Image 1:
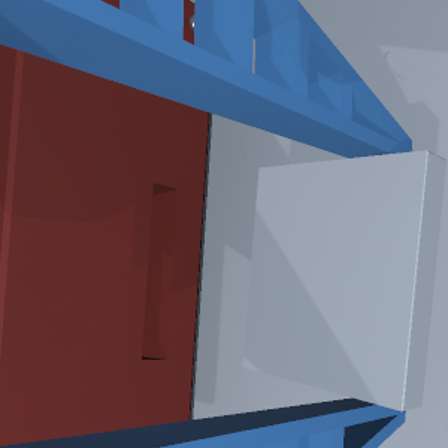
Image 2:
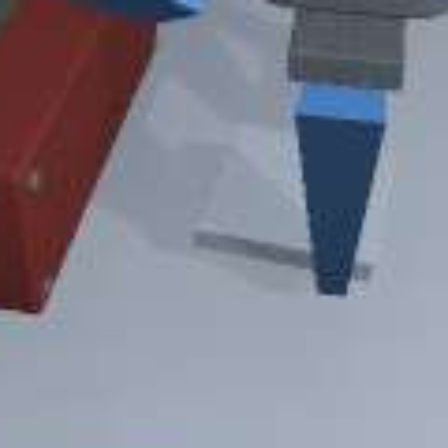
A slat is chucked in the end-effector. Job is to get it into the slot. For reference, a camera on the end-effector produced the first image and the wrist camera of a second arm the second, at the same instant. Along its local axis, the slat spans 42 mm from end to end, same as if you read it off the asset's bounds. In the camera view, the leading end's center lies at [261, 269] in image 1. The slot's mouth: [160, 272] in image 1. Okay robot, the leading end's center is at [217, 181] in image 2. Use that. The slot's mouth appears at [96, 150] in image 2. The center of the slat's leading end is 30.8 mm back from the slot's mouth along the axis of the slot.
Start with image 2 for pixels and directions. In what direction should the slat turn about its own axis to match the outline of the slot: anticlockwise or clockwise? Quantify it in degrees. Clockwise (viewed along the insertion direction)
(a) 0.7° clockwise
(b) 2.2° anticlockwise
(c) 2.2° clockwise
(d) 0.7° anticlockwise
c
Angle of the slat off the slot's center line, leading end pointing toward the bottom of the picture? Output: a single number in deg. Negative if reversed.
-2.8
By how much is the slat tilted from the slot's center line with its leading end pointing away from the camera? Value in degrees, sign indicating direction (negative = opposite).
+4.2
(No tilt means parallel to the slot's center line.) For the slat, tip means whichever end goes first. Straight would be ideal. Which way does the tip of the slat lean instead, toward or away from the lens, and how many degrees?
Away from the lens, 4.2°
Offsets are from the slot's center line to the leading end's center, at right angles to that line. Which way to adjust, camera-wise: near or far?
Near.
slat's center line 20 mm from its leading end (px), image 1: [328, 275]
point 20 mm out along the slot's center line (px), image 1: [209, 269]
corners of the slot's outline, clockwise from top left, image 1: [153, 182], [178, 189], [167, 359], [141, 360]
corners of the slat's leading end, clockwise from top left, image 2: [237, 123], [237, 140], [194, 246], [194, 228]
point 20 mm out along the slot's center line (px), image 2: [174, 160]
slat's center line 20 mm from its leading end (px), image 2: [295, 196]
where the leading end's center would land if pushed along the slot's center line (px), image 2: [97, 165]
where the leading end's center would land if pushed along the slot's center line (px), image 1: [181, 273]
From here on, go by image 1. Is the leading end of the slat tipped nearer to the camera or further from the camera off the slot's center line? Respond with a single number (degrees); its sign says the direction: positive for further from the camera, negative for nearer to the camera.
+1.3
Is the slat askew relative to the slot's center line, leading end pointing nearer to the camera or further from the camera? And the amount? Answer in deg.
further, 1.3°
